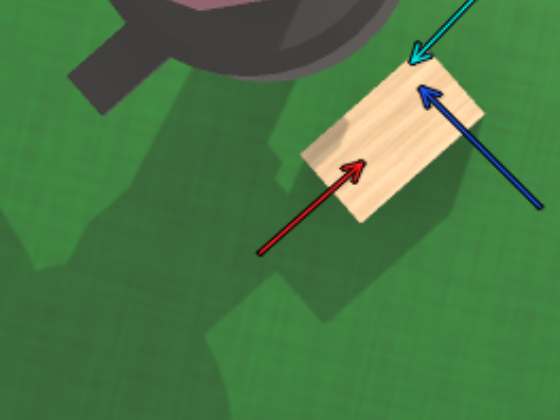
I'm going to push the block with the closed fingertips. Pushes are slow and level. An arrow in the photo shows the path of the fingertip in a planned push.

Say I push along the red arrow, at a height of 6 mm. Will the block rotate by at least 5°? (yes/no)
no
